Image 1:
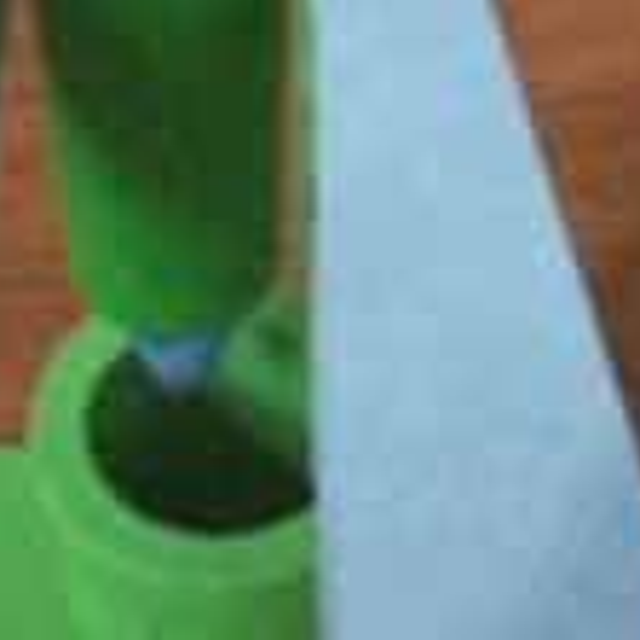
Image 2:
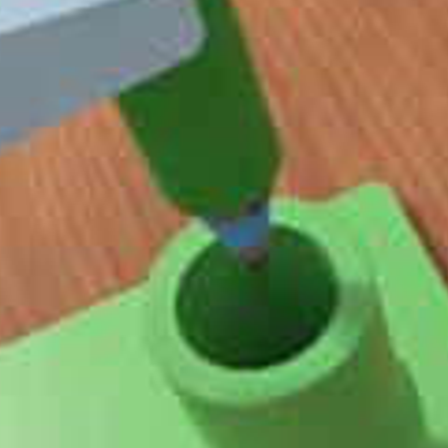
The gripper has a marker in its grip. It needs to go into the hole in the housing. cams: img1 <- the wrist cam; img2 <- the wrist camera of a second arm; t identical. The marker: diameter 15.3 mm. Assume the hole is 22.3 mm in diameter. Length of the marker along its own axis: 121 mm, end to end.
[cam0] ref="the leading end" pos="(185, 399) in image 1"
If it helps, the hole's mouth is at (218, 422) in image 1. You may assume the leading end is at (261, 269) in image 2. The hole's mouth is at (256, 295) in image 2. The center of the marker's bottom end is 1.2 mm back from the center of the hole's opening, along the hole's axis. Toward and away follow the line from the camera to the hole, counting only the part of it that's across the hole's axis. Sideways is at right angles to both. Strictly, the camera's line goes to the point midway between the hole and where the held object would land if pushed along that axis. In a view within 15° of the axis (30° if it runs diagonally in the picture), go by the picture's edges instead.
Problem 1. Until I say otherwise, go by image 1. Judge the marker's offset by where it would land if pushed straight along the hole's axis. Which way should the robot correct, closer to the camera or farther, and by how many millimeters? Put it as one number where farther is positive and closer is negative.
-2 mm
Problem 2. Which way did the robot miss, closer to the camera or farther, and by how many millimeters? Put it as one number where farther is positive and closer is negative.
+2 mm
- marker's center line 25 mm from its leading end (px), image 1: (174, 246)
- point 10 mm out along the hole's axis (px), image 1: (216, 369)
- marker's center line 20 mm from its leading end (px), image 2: (226, 184)
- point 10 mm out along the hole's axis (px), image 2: (240, 255)
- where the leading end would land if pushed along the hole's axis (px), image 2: (263, 273)
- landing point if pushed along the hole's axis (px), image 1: (185, 405)
